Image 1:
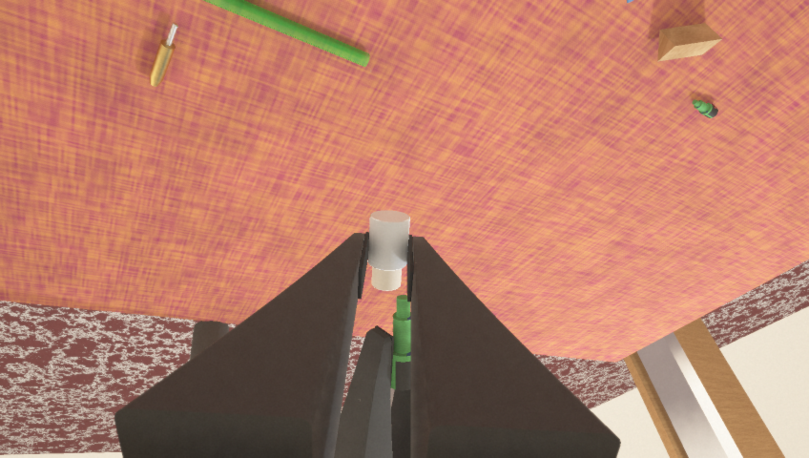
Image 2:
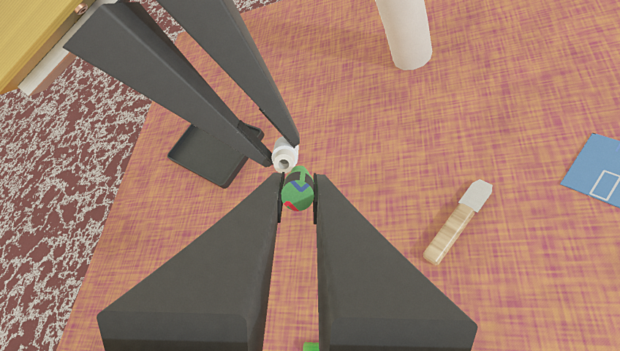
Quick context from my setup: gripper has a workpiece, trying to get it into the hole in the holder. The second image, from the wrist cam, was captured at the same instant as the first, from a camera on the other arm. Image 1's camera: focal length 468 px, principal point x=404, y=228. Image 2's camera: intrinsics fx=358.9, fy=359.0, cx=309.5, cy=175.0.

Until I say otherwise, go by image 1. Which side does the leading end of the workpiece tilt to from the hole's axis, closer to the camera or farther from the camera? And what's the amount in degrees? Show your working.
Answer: Leading end at x=403, y=297
30 mm back along its center line: x=402, y=375
If it were straight, that would be at x=398, y=370
The difference has a component of 5.1 px closer to the camera
At about 1.67 px/mm, that's 5.1 / 1.67 = 3.1 mm
Its rear end leans asin(3.1 / 30) = 6° that way, so its leading end points farther from the camera
Final answer: 6° farther
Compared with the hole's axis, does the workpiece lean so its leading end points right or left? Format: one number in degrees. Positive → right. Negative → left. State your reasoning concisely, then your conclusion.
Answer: Leading end at x=403, y=297
30 mm back along its center line: x=402, y=375
If it were straight, that would be at x=398, y=370
The difference has a component of 4.7 px right
At about 2.74 px/mm, that's 4.7 / 2.74 = 1.7 mm
Its rear end leans asin(1.7 / 30) = 3° that way, so its leading end points left
Final answer: -3
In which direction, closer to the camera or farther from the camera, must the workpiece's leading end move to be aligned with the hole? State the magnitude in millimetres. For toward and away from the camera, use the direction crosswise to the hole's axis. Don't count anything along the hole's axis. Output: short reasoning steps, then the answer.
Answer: Image 1: leading end at x=403, y=297, hole at x=386, y=284
Image 2: leading end at x=300, y=170, hole at x=283, y=164
Let g be the gap along the axis, d the offset away from image 1's camera, and s the offset to the right in image 1
s ≈ 6.1 mm
In image 1 it looks 3.9 mm out along the axis: 0.9 g - 0.43 d + 0.01 s = 3.9
In image 2 it looks 1.5 mm out along the axis: 0.38 g + 0.6 d - 0.7 s = 1.5
Solving: g = 6.8 mm, d = 5.3 mm
Final answer: 5.3 mm closer
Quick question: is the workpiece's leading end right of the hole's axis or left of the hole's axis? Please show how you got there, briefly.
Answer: Leading end at x=403, y=297, hole at x=386, y=284
Gap along the axis ≈ 6.8 mm
Pushed straight in, it lands at x=404, y=279
Its miss has a component of 18.2 px right
Scale that way ≈ 2.96 px/mm
Offset = 18.2 / 2.96 = 6.1 mm
Final answer: Right
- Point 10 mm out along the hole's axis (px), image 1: x=384, y=311
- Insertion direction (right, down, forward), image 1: [0.07, -0.95, -0.32]
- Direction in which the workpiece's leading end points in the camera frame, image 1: [0.01, -0.98, -0.22]
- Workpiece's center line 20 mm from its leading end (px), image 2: x=298, y=184
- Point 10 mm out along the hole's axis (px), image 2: x=282, y=172
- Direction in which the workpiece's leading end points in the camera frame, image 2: [0.02, -0.30, 0.96]
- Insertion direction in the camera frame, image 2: [-0.01, -0.40, 0.91]
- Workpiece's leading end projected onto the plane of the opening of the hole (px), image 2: x=301, y=164
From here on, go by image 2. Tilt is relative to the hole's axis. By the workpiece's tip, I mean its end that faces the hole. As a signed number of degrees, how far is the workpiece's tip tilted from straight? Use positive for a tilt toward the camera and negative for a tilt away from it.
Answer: -6°
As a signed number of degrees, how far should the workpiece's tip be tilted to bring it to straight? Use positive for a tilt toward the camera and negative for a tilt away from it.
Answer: +6°
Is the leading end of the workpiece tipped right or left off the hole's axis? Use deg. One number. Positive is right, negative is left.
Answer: +2
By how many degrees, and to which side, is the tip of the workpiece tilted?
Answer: 2° to the right
